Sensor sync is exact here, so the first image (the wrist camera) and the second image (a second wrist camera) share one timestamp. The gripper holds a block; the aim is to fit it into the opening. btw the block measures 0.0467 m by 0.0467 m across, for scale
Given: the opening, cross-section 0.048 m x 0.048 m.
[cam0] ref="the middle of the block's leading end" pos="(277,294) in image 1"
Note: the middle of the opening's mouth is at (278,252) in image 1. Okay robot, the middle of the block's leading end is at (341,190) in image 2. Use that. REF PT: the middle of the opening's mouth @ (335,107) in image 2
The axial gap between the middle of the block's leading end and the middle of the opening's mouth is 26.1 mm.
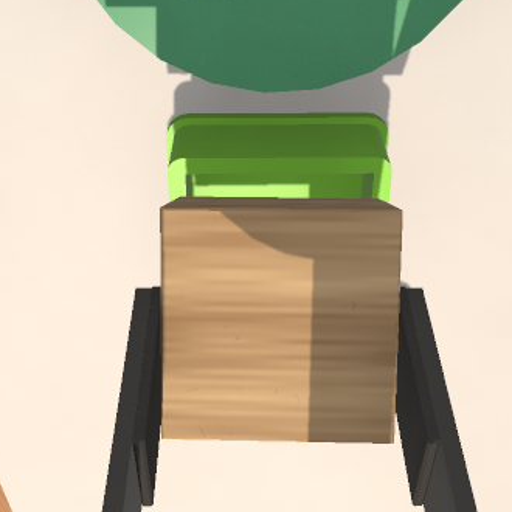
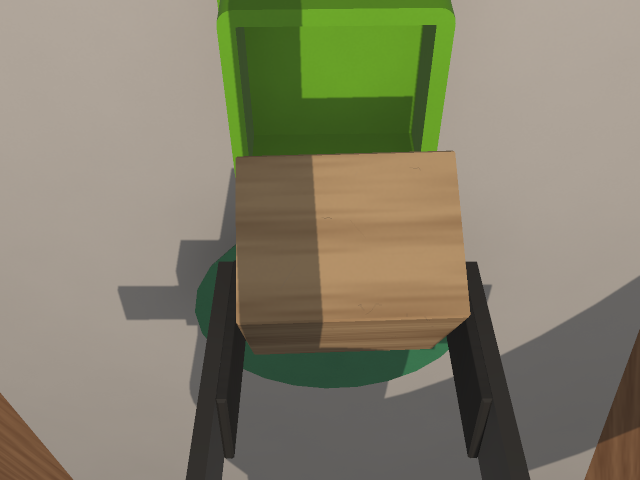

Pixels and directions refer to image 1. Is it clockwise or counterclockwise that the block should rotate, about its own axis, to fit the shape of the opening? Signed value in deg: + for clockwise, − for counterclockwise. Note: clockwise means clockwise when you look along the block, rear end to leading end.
-1
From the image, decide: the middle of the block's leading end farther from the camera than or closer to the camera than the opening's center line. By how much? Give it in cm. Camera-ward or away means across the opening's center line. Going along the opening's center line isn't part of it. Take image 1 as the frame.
0.52 cm closer
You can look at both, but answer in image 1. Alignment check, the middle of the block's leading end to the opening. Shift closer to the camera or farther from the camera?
farther
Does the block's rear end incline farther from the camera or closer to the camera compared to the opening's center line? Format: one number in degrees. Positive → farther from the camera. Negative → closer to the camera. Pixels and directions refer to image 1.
-26
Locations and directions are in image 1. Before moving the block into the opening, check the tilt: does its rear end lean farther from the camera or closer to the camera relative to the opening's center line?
closer
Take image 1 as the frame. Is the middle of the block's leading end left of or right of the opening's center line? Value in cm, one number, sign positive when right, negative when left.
-0.06
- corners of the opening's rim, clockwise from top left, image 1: (185,174), (374,173), (360,321), (193,321)
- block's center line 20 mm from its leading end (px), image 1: (278,311)
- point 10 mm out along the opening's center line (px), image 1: (279,273)
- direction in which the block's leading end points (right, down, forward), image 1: [0.03, -0.14, 0.99]
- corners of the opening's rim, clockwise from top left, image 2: (235,27), (436,25), (417,174), (250,176)
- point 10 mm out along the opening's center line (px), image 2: (336,131)
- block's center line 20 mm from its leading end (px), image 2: (344,270)
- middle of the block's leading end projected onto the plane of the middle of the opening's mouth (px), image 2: (338,123)
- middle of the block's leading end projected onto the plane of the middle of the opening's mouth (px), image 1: (275,236)
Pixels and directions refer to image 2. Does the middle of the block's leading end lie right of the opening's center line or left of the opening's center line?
right
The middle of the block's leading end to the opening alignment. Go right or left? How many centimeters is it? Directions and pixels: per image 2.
0.06 cm left
